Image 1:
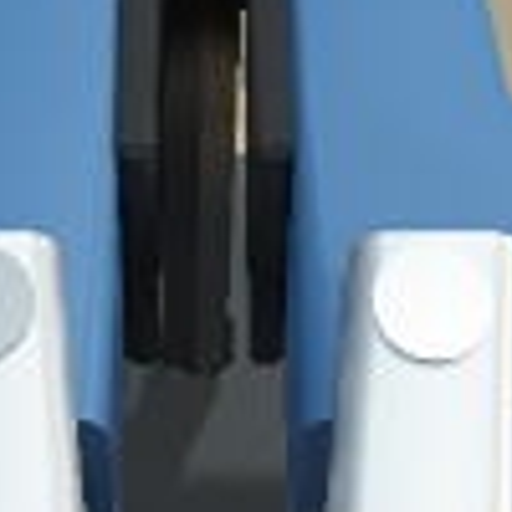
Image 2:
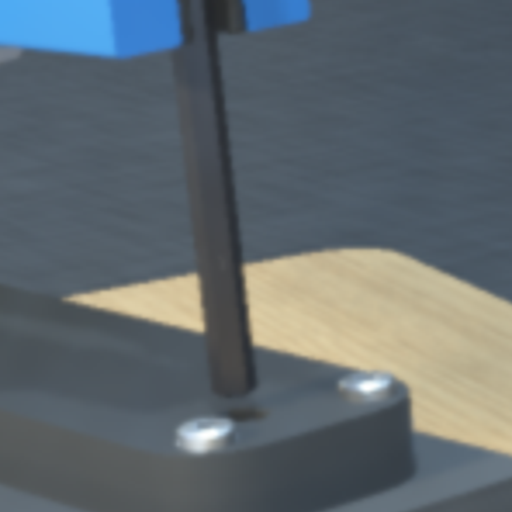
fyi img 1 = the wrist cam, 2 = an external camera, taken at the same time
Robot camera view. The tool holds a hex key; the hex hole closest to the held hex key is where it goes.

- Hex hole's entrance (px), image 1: [195, 340]
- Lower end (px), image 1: [195, 345]
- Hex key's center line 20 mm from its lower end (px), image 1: [198, 193]
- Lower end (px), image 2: [235, 391]
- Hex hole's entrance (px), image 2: [244, 414]
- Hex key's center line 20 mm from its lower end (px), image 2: [212, 196]
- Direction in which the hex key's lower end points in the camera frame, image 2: [0.09, 0.95, 0.30]
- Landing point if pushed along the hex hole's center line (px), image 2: [237, 412]
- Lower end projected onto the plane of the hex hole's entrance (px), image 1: [195, 359]
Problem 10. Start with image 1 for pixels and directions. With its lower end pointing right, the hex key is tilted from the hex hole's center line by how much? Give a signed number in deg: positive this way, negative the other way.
-1
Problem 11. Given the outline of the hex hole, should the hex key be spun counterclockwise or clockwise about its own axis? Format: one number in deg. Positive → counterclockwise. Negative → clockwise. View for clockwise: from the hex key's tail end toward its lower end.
1
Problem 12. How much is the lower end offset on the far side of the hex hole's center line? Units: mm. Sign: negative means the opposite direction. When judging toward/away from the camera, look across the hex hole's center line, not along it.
-1
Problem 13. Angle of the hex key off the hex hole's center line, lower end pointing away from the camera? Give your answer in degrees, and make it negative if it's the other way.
-1
